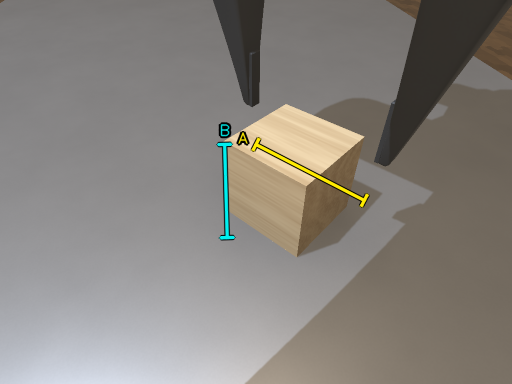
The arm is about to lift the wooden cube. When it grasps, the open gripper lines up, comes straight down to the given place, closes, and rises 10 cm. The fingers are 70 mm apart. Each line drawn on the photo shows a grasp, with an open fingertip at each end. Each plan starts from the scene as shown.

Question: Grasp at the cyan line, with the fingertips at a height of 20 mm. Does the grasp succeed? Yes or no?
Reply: No

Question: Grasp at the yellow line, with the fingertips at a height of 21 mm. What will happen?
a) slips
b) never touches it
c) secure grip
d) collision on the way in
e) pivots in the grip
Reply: c
